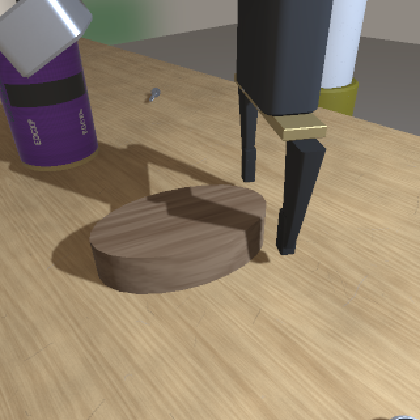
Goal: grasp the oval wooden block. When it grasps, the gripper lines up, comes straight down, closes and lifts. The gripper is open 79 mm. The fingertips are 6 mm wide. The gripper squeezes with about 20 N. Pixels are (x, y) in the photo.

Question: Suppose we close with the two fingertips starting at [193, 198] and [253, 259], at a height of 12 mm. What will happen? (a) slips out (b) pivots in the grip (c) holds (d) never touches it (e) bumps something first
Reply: c
